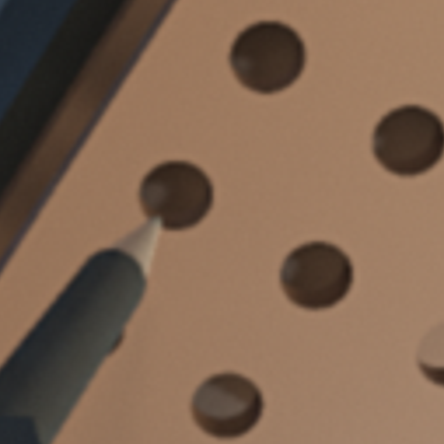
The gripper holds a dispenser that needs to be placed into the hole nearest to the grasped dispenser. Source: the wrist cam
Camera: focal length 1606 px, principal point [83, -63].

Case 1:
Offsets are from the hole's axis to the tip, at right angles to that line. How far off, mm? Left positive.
3 mm

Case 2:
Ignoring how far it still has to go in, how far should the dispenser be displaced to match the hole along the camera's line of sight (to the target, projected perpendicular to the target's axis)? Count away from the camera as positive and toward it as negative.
+5 mm

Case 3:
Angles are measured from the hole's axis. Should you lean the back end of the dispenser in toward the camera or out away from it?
away

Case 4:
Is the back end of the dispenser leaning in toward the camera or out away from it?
toward

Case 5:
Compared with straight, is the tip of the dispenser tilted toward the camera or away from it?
The tip is tilted 11° away from the camera.

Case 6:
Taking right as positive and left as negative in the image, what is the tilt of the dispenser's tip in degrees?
12°

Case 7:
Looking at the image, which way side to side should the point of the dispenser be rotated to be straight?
Left

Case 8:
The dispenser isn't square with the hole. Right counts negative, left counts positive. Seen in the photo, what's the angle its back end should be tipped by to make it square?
-12°
